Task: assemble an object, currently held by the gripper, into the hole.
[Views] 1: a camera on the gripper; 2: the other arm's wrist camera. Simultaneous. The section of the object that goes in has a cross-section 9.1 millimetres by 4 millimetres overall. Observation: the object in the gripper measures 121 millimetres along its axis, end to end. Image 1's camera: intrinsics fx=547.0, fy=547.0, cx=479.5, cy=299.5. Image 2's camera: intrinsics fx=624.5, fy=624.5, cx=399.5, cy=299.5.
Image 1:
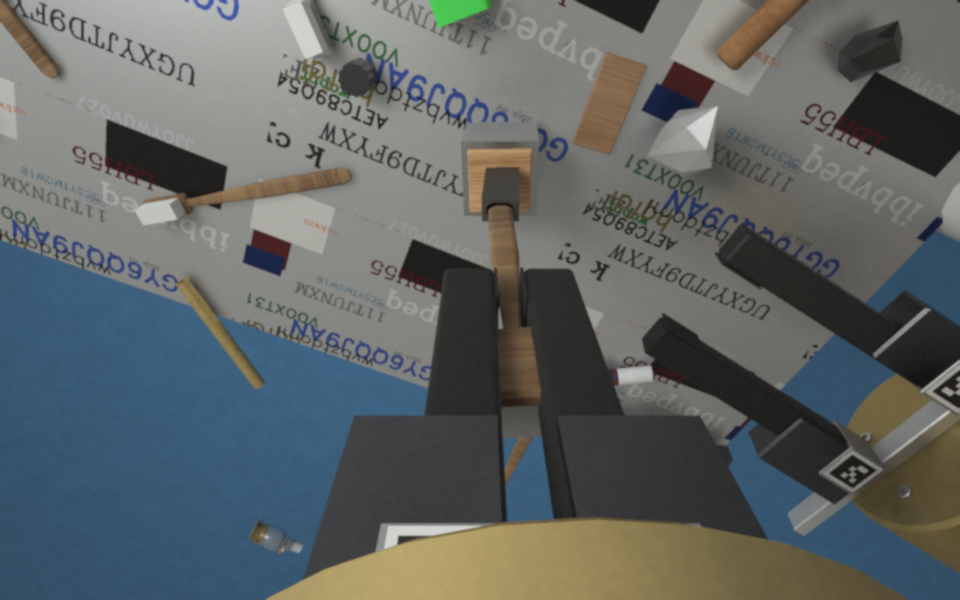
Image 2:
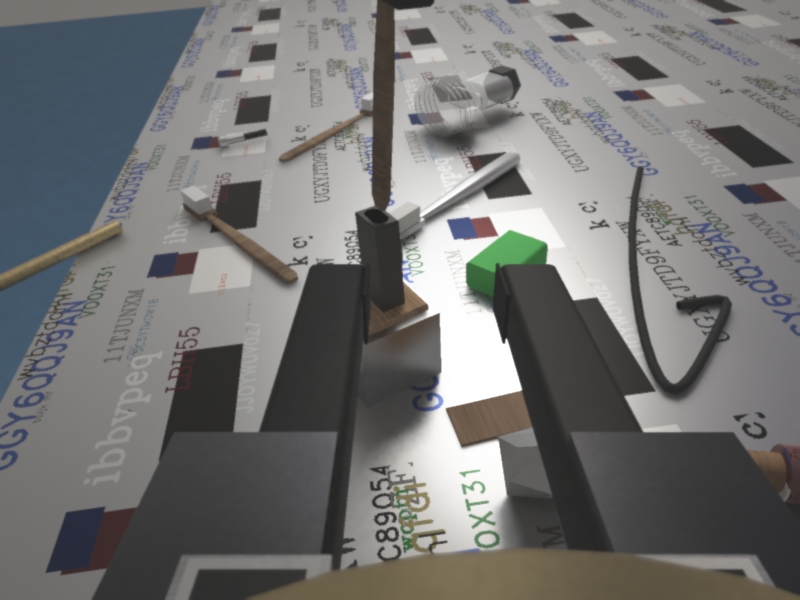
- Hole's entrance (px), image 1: x=500, y=210
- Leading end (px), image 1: x=499, y=208
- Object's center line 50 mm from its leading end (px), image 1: x=505, y=258
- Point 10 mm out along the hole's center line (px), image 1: x=499, y=221
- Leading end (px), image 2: x=380, y=207
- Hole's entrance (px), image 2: x=376, y=215
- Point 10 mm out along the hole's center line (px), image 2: x=373, y=191
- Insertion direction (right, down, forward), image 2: [0.06, 0.79, 0.61]
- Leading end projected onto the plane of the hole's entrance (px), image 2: x=381, y=214
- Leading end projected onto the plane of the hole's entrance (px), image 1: x=500, y=205
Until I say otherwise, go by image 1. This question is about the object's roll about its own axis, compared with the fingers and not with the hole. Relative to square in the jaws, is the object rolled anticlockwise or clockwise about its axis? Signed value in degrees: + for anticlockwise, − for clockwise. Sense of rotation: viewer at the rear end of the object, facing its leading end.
+4
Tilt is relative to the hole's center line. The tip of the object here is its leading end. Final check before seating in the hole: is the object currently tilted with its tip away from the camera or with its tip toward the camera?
It is tilted with its tip 5° away from the camera.
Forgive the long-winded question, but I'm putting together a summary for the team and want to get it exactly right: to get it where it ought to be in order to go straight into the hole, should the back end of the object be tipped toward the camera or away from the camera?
Away
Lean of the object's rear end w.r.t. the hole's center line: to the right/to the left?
Right
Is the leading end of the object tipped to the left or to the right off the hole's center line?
Left
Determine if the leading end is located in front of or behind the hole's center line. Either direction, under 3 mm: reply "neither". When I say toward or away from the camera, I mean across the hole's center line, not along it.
neither
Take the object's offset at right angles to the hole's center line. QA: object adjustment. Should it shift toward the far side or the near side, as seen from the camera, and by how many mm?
Far side, 2 mm
